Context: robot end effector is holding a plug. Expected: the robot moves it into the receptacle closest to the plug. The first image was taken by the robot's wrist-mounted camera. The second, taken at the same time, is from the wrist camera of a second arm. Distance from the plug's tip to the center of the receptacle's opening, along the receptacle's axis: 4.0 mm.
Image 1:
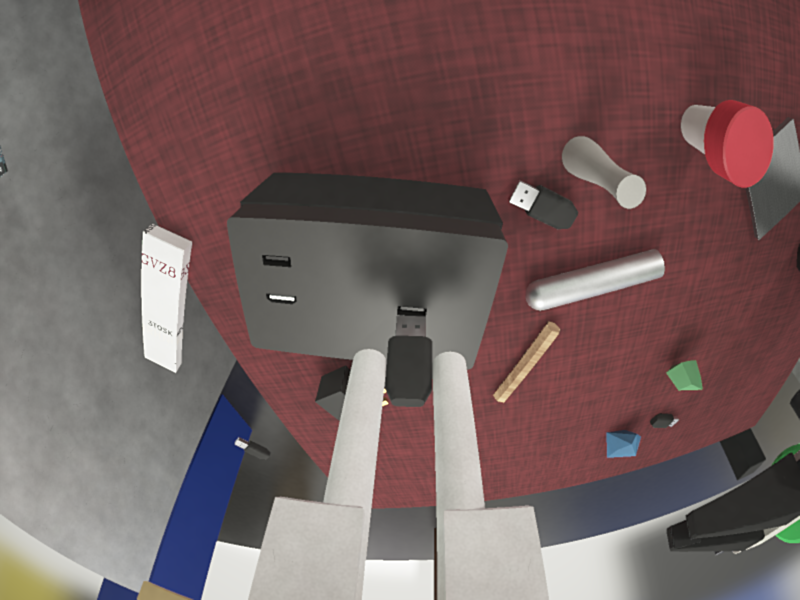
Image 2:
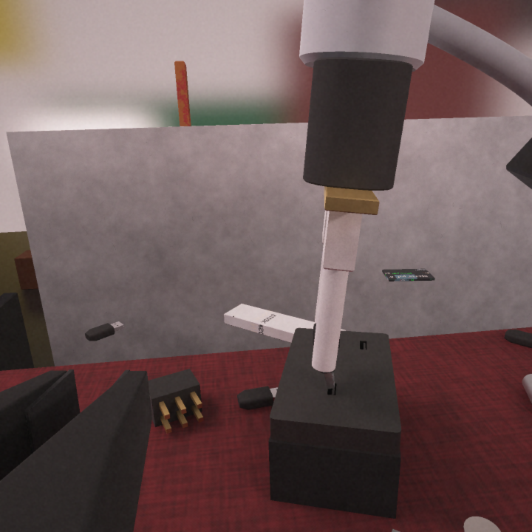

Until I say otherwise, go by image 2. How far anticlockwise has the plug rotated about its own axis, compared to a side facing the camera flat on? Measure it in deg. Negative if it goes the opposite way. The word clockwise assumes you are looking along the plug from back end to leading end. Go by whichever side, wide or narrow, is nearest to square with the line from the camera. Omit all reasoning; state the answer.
-6
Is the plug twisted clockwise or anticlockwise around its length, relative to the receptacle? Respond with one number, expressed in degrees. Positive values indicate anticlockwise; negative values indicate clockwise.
+5
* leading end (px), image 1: x=411, y=319
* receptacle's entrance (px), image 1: x=411, y=311
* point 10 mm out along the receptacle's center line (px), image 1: x=411, y=327
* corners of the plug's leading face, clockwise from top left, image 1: x=396, y=315, x=426, y=316, x=425, y=322, x=396, y=322
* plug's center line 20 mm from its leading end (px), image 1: x=409, y=359
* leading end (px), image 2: x=330, y=382
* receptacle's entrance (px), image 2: x=331, y=388
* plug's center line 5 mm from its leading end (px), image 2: x=329, y=375
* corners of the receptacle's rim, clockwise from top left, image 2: x=328, y=382, x=336, y=383, x=335, y=395, x=327, y=394
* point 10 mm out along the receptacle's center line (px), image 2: x=332, y=374
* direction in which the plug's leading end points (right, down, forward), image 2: [0.22, 0.93, 0.28]
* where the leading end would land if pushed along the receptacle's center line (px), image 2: x=330, y=388
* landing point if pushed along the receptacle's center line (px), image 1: x=411, y=313
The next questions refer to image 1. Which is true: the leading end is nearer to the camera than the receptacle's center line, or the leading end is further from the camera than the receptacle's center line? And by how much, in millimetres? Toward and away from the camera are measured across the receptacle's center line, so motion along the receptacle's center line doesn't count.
0.7 mm further
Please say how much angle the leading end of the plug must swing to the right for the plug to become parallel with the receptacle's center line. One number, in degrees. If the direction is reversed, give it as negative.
0
